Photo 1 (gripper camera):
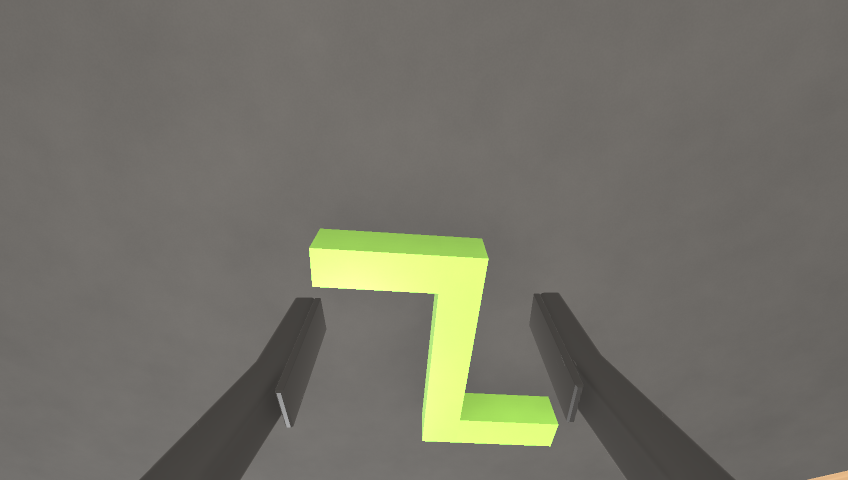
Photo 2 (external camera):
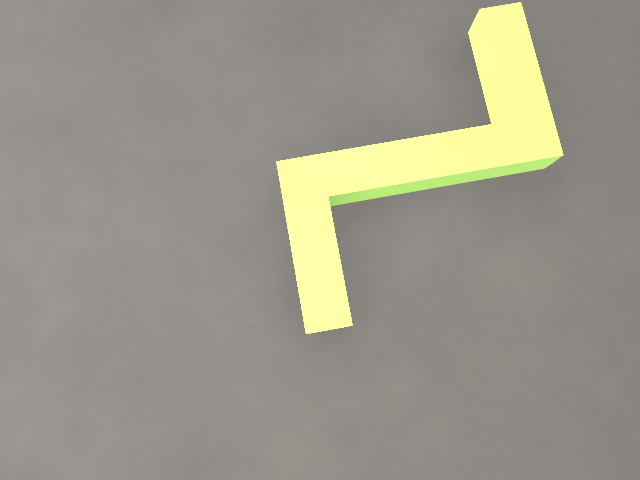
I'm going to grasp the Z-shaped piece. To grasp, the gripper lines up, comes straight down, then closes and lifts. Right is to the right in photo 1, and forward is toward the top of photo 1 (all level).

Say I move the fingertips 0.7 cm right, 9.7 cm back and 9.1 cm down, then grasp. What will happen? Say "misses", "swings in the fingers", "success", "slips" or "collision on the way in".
success

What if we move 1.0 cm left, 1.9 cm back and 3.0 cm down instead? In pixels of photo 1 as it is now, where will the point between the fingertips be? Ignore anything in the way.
(399, 301)

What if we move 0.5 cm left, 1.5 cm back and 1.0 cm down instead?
(413, 327)
